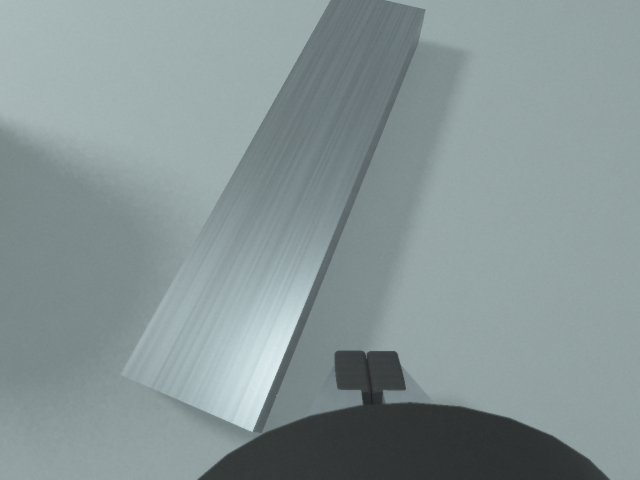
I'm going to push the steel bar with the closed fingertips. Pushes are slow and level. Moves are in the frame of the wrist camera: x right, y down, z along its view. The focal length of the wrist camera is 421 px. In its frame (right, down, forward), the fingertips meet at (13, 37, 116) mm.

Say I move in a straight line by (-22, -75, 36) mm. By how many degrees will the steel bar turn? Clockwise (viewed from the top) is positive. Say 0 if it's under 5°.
16
